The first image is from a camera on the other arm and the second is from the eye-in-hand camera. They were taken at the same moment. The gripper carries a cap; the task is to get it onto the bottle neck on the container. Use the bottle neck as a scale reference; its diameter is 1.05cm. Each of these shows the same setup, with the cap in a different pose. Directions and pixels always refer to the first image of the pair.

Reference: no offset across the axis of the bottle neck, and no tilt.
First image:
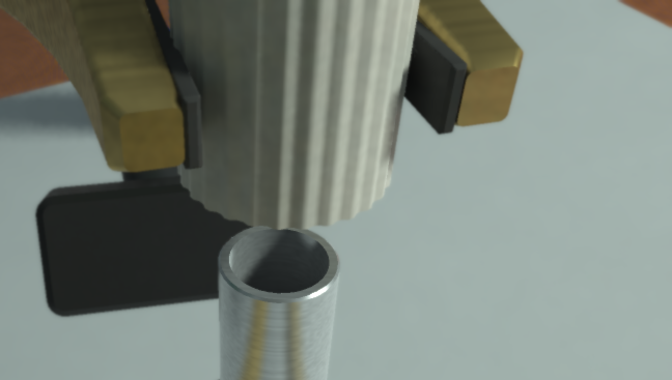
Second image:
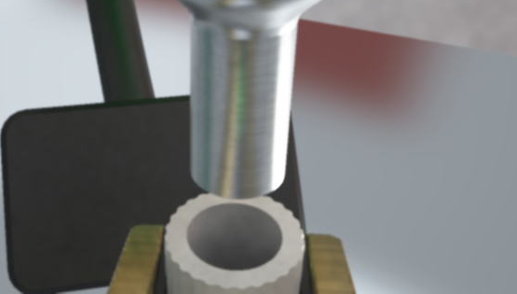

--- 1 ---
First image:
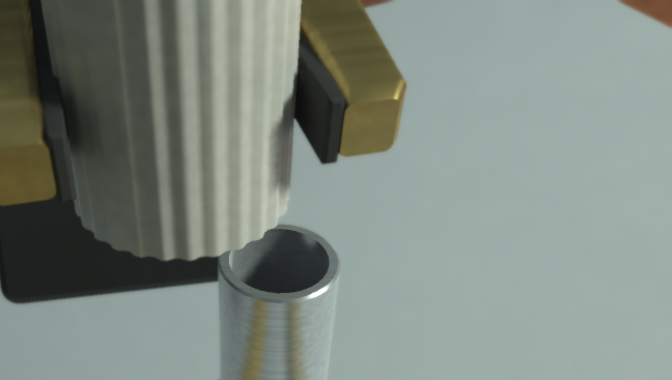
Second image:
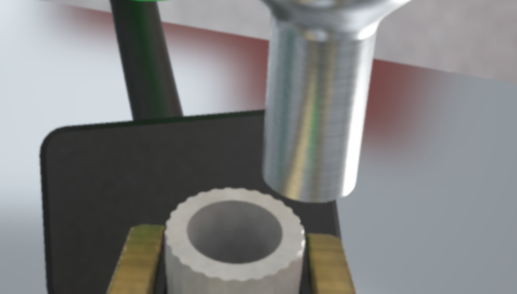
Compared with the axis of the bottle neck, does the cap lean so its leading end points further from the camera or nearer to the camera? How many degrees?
0°
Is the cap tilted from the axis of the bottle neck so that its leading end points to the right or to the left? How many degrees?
0°
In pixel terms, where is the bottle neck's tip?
(279, 259)

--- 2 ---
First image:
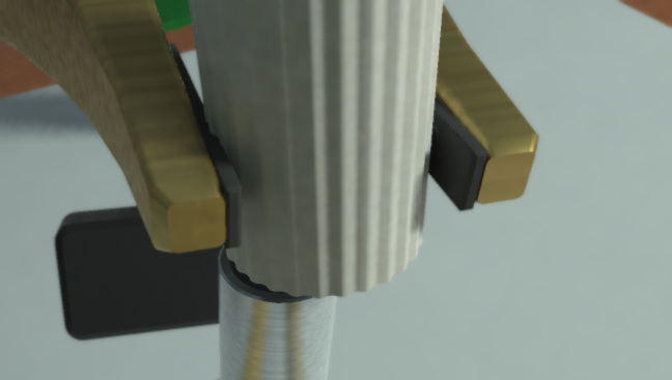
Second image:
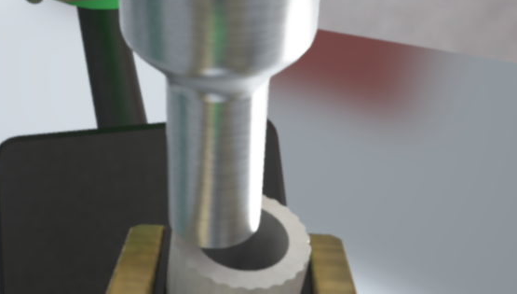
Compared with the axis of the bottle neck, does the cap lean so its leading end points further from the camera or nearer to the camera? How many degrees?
Further, 2°
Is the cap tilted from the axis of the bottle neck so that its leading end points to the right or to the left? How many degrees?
Right, 5°
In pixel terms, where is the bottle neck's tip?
(279, 259)

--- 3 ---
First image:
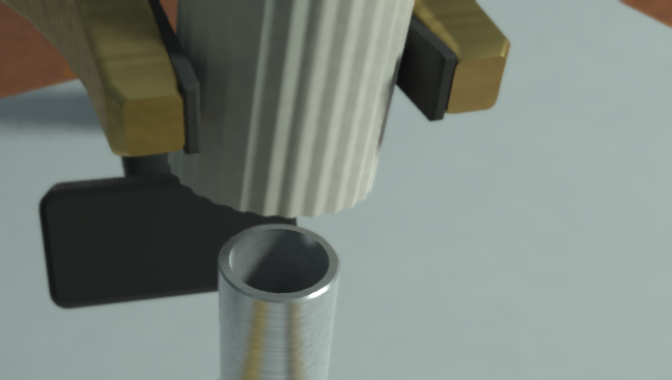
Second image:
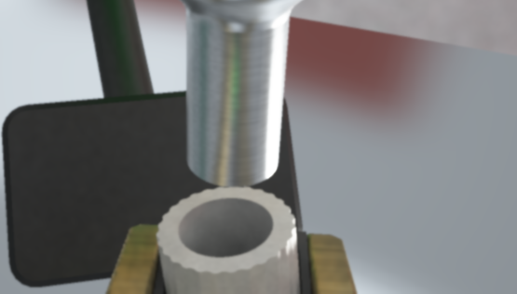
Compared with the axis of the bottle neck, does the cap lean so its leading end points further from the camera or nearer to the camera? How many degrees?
Nearer, 7°
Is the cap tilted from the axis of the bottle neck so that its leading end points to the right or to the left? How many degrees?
Left, 5°
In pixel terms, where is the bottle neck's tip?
(279, 259)

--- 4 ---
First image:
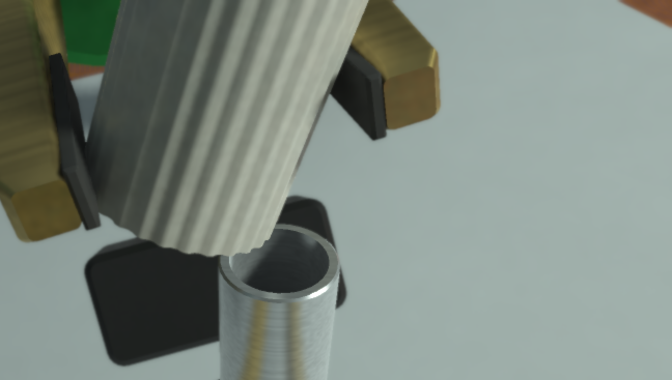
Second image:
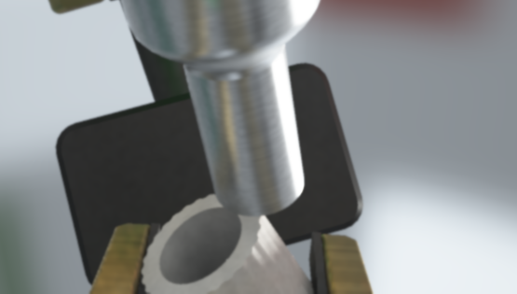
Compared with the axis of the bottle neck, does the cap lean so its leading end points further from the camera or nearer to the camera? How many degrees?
Nearer, 8°
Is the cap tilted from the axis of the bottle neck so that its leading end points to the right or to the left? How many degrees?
Left, 18°
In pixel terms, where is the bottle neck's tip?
(279, 259)

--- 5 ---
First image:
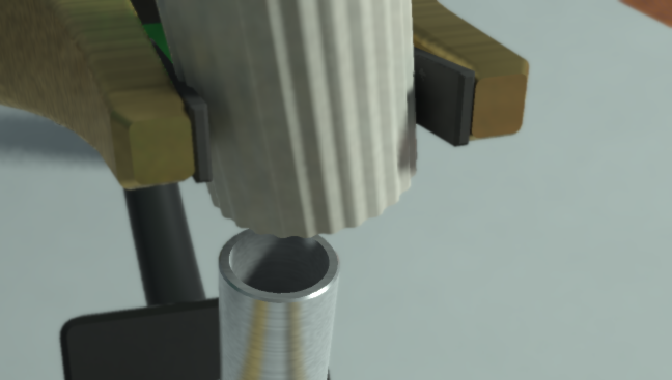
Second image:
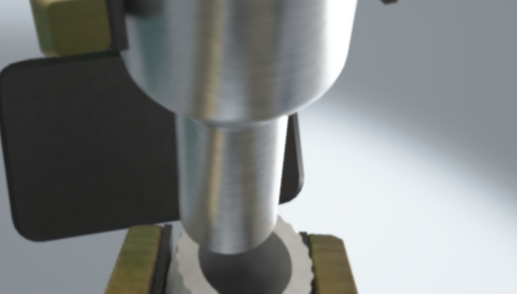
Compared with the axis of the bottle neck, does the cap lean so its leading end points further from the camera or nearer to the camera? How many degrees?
Further, 4°
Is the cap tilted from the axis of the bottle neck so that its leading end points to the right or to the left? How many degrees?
Right, 11°
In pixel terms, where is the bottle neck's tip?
(279, 259)
